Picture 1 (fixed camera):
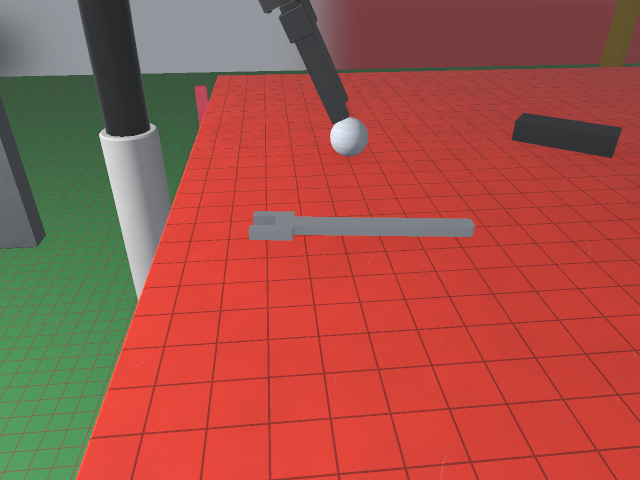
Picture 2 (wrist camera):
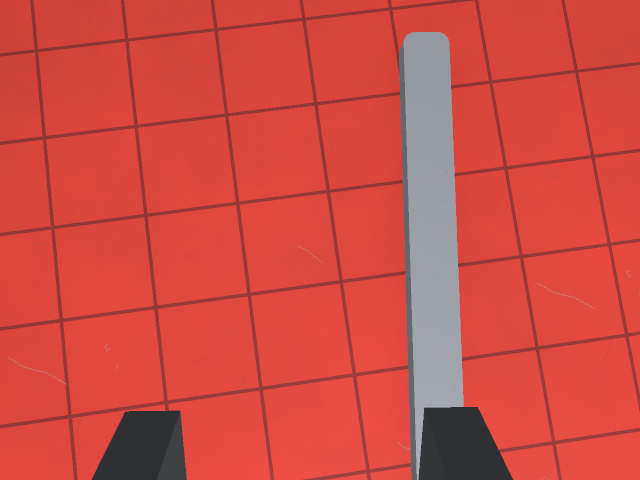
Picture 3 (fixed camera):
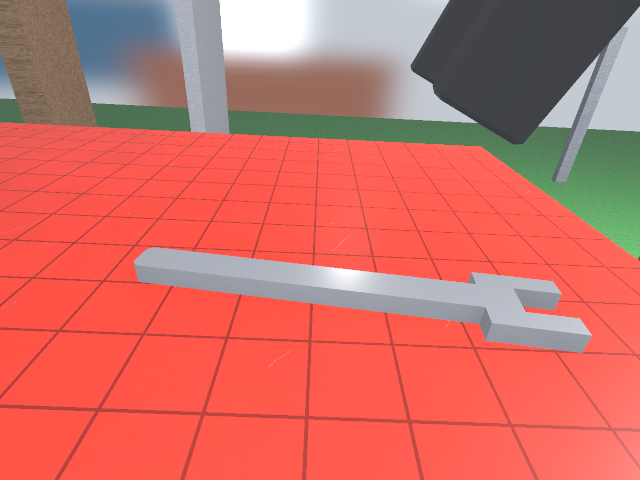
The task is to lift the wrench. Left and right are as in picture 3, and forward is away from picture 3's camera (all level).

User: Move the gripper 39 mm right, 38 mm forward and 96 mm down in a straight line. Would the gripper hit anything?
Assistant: No
